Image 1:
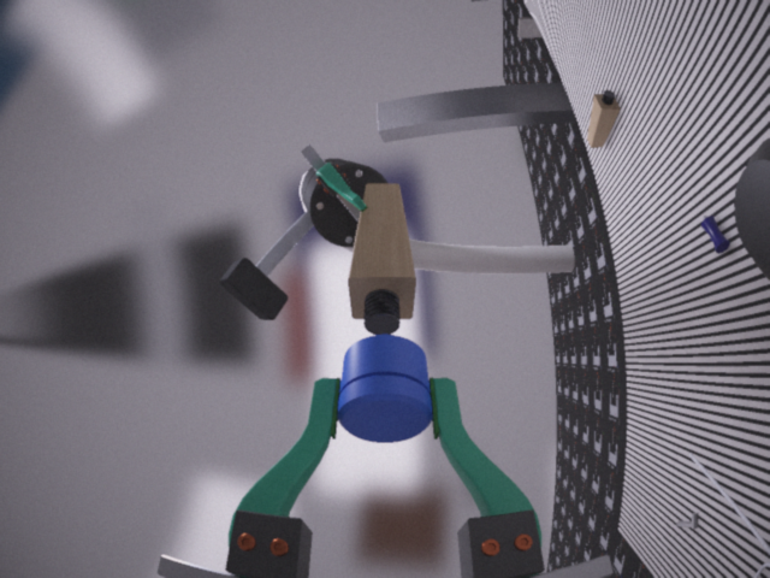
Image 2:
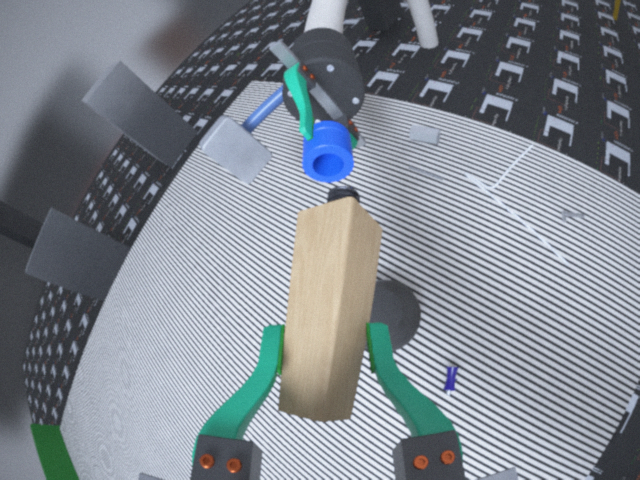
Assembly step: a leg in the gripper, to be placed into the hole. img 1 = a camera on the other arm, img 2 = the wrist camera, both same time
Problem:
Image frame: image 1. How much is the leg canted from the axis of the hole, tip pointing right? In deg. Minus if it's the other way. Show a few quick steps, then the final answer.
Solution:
Tip at (381, 326)
50 mm back along its center line: (382, 247)
If it were straight, that would be at (382, 261)
The difference has a component of 0.2 px left
At about 1.9 px/mm, that's 0.2 / 1.9 = 0.1 mm
Its back end leans asin(0.1 / 50) = 0° that way
=> 0

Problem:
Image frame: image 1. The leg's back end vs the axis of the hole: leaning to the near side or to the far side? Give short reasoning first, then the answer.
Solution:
Tip at (381, 326)
50 mm back along its center line: (382, 247)
If it were straight, that would be at (382, 261)
The difference has a component of 14.4 px to the near side
At about 1.61 px/mm, that's 14.4 / 1.61 = 8.9 mm
Its back end leans asin(8.9 / 50) = 10° that way, so its tip points to the far side
=> Near side

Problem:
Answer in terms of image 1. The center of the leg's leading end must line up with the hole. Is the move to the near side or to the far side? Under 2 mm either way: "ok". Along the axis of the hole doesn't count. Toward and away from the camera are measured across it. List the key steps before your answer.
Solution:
Image 1: tip at (381, 326), hole at (384, 362)
Image 2: tip at (343, 195), hole at (328, 165)
Let g be the gap along the axis, d the offset away from image 1's camera, and s the offset to the right in image 1
s ≈ -1.2 mm
In image 1 it looks 15.4 mm out along the axis: 0.76 g - 0.65 d = 15.4
In image 2 it looks 7.0 mm across the axis (right is positive): 0.83 d + 0.55 s = 7.0
Solving: g = 28.2 mm, d = 9.2 mm
=> Near side

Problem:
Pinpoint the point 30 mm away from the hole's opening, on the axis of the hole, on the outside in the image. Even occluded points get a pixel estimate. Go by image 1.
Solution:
(384, 306)

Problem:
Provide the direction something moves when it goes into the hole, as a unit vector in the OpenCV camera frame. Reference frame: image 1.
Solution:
[0.00, 0.61, -0.79]

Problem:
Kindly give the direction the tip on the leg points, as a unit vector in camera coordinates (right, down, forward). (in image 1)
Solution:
[0.00, 0.74, -0.67]

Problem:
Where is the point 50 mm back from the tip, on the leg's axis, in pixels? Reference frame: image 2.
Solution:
(331, 297)

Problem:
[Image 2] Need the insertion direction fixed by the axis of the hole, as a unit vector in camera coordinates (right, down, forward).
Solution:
[-0.01, -0.84, 0.54]

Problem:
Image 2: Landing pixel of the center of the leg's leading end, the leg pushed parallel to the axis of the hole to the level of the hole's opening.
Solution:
(340, 156)

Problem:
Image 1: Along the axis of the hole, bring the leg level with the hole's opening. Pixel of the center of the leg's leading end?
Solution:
(381, 378)

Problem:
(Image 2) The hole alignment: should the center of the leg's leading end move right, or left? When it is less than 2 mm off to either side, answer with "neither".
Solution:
Left

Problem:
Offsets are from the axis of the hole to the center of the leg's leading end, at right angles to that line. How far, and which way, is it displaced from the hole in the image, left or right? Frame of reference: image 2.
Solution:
7.1 mm right
